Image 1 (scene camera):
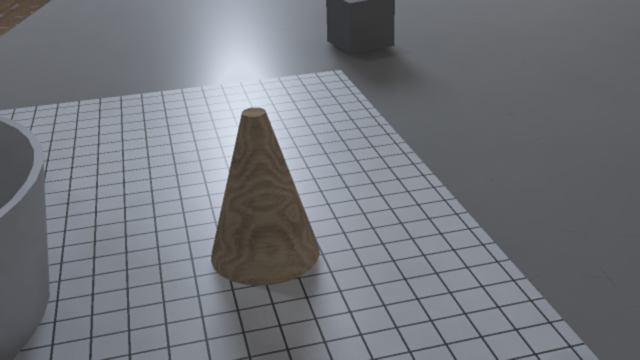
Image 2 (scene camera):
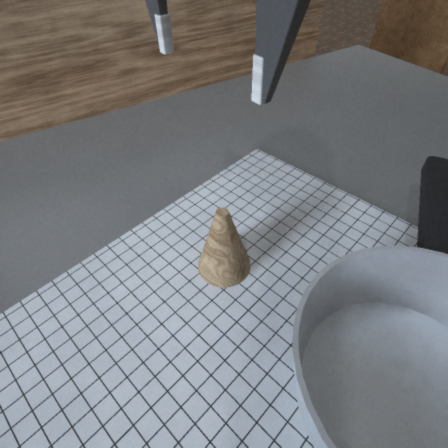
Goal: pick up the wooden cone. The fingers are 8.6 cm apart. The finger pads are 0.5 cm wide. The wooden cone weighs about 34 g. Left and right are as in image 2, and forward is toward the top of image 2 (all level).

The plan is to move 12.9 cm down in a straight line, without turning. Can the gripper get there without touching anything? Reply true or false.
true
